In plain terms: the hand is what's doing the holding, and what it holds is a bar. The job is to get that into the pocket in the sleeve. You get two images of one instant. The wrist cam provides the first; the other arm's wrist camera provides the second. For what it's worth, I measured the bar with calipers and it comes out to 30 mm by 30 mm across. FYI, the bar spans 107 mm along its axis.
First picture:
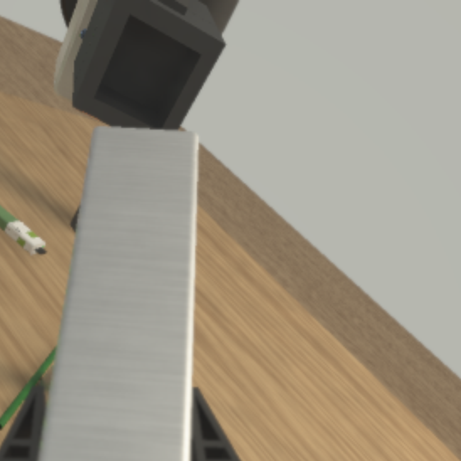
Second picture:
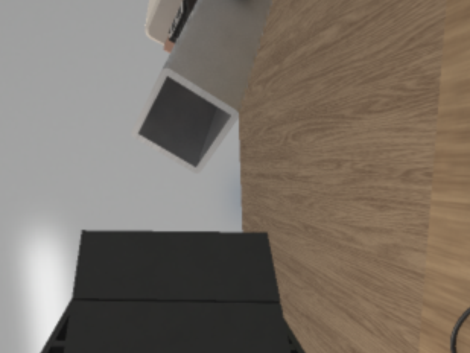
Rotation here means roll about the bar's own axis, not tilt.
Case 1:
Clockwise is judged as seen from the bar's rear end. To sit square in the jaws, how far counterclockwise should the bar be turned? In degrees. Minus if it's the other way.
-1
